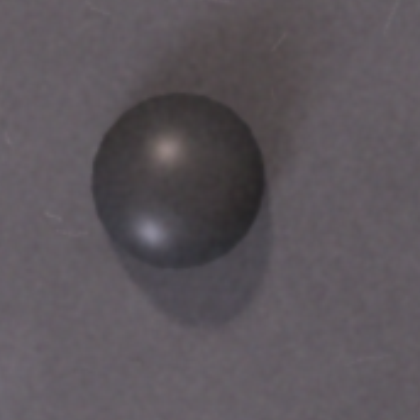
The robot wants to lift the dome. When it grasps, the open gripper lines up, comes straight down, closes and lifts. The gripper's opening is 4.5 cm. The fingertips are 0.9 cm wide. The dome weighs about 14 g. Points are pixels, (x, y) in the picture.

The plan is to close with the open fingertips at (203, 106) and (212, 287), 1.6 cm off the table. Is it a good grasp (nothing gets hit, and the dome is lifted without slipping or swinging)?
No.
